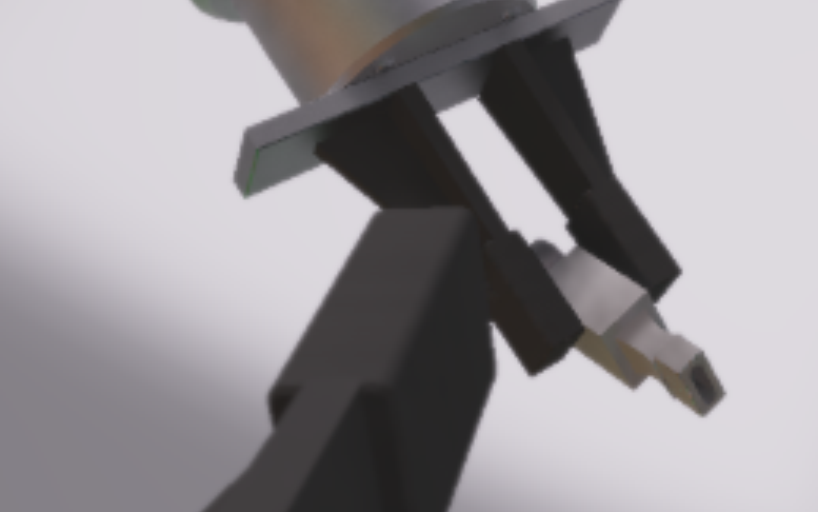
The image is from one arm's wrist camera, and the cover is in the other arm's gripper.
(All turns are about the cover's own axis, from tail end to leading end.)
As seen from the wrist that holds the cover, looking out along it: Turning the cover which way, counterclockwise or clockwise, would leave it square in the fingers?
Counterclockwise
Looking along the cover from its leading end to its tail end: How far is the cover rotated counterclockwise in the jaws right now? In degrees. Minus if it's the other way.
18.2
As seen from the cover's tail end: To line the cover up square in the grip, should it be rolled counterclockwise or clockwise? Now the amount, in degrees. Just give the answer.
Counterclockwise, 18.2°
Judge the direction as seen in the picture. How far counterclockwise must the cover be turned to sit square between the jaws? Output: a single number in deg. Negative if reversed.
-18.2
